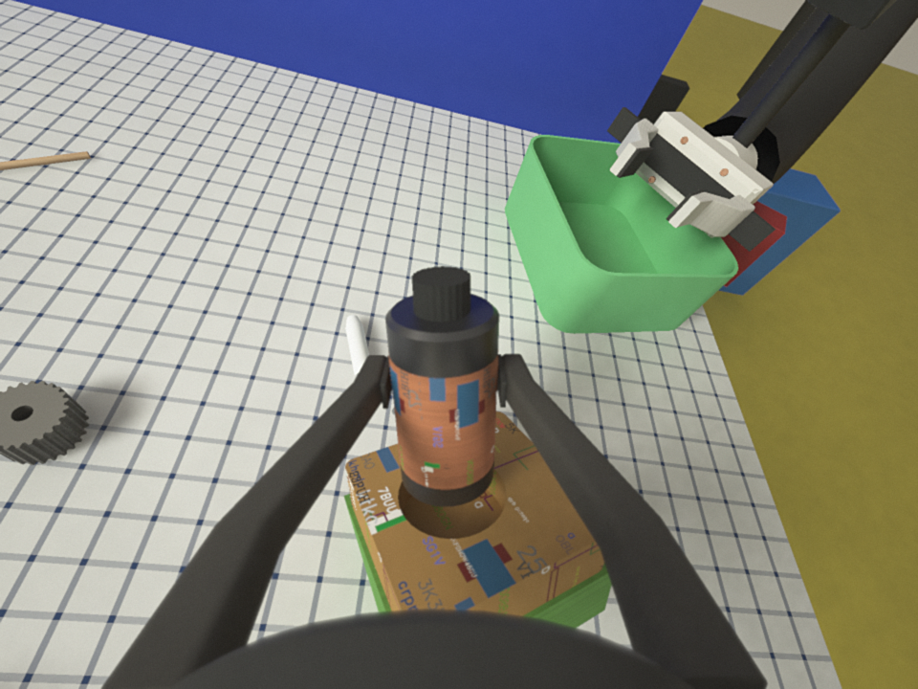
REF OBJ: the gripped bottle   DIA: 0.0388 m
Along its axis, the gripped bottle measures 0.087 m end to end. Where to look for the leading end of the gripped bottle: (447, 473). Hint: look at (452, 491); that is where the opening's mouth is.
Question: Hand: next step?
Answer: It's lined up and straight, so push it straight in.
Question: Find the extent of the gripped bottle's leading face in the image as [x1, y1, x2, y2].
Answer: [406, 445, 488, 506]
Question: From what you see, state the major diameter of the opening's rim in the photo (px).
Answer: 108 px
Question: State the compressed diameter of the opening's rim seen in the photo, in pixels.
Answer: 84 px
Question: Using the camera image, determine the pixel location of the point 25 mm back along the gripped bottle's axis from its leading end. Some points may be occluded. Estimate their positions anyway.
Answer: (446, 426)
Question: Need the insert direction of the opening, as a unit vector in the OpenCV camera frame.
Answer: [0.00, 0.88, 0.48]
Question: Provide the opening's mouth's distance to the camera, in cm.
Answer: 19.9 cm
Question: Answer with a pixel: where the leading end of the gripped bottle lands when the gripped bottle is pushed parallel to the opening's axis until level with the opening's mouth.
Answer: (448, 491)
